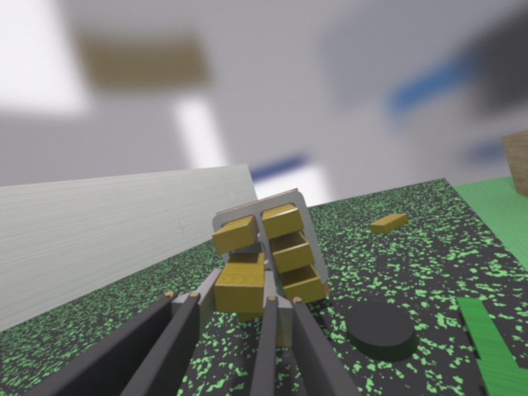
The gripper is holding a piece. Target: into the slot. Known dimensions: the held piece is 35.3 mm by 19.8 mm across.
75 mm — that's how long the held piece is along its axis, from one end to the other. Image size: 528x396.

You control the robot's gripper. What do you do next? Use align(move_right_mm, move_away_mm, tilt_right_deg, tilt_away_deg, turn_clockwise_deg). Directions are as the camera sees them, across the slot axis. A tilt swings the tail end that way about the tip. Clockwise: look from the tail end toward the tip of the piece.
align(-0.7, -1.0, -1, 1, -19)

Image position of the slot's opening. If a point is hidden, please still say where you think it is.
[248, 256]

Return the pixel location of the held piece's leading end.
[248, 261]

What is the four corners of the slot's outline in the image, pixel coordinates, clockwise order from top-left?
[230, 252], [261, 242], [267, 261], [236, 270]

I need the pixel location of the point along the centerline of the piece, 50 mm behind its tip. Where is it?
[242, 282]

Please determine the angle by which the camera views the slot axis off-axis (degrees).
20°

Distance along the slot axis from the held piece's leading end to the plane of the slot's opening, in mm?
Unclear from this far: probably 0 to 18 mm. A closer look would help.

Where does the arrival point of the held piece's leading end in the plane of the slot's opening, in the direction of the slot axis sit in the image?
[249, 257]

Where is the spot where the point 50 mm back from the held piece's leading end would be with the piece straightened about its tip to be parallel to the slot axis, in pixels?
[241, 283]
